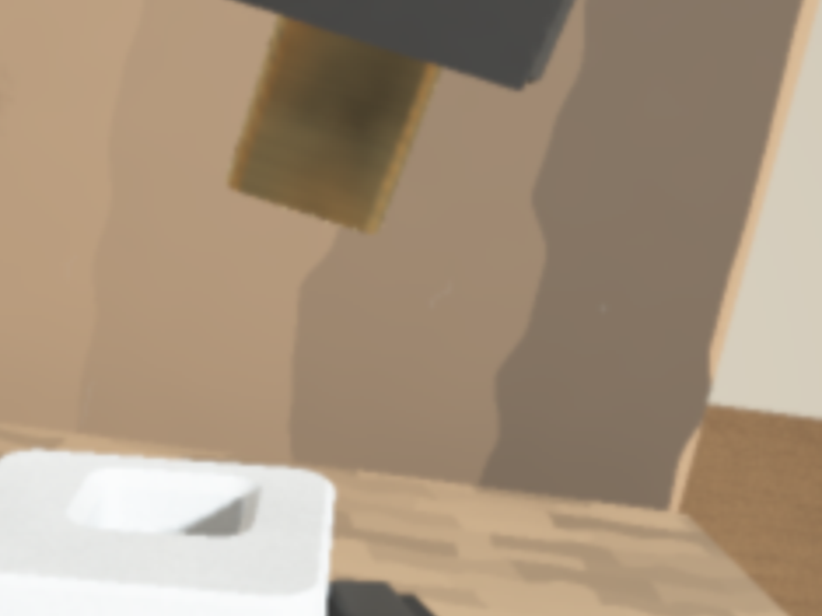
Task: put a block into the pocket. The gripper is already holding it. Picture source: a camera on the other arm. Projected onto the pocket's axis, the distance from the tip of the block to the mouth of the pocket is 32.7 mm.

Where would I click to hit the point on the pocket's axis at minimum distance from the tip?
(177, 177)
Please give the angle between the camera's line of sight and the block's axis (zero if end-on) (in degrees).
70
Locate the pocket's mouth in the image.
(166, 500)
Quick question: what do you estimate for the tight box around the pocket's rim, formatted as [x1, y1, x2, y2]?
[77, 471, 248, 532]
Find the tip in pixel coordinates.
(307, 184)
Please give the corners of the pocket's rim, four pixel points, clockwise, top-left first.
(106, 471), (248, 482), (235, 532), (77, 520)
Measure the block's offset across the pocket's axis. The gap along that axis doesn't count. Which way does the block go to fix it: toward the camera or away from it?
Away from the camera, 3 mm.
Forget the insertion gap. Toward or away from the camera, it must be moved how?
Away from the camera
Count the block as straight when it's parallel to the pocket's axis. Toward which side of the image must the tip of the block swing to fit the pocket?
Right
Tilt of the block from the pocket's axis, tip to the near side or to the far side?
far side
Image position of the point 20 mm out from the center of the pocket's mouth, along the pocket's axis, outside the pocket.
(172, 308)
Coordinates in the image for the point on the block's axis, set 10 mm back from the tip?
(343, 82)
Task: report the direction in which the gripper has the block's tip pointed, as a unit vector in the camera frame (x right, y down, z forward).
[-0.25, 0.80, 0.55]
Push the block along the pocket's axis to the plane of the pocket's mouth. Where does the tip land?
(286, 515)
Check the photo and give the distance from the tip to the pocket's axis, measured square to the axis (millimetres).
13
